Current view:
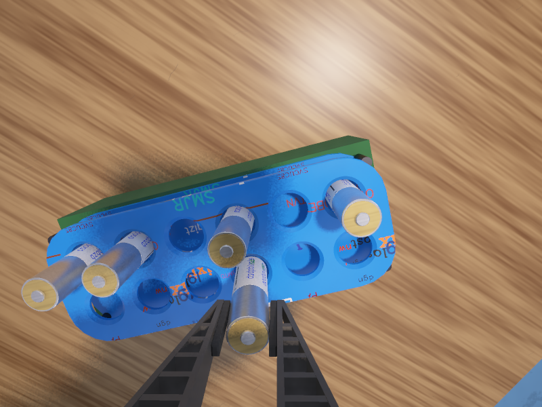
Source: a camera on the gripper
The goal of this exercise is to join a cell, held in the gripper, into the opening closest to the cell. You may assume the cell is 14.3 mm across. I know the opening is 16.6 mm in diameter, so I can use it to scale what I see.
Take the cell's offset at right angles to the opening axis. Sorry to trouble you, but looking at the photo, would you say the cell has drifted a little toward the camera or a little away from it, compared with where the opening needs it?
toward
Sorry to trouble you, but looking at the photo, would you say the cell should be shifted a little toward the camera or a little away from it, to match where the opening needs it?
away
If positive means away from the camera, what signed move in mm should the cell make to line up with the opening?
+2 mm
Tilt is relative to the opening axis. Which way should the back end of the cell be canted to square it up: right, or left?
It should be canted left.
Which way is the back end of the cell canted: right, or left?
It's canted right.
